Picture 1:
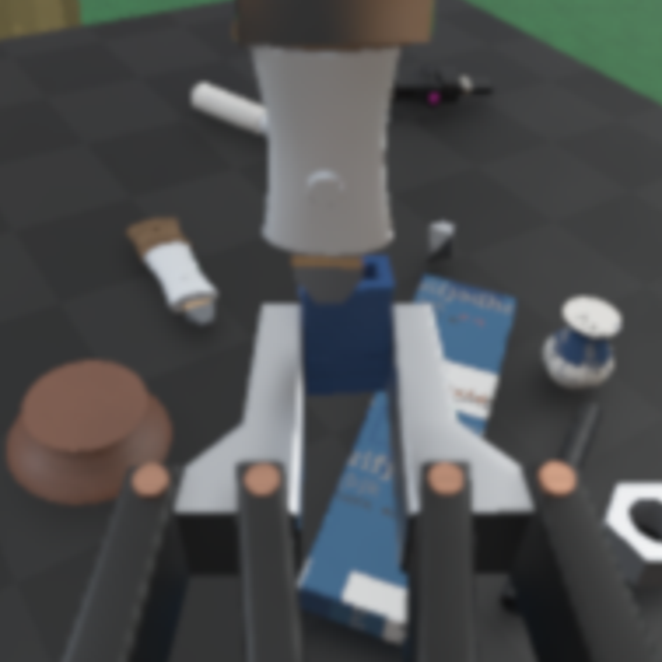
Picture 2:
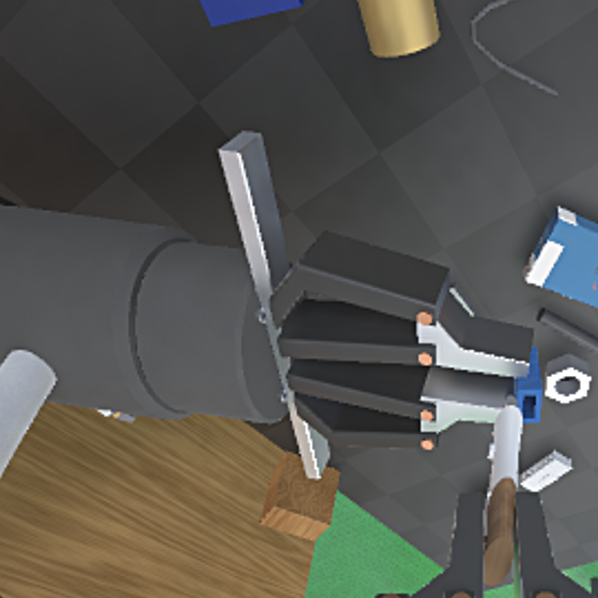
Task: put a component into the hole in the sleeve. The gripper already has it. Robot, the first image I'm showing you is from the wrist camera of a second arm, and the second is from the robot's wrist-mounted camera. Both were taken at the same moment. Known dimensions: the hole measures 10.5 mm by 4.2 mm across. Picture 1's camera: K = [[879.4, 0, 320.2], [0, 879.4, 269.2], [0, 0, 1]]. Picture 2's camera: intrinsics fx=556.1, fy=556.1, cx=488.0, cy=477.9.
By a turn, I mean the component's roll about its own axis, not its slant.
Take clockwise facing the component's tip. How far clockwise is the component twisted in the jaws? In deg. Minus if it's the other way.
-8
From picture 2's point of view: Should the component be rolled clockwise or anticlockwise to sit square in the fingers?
anticlockwise
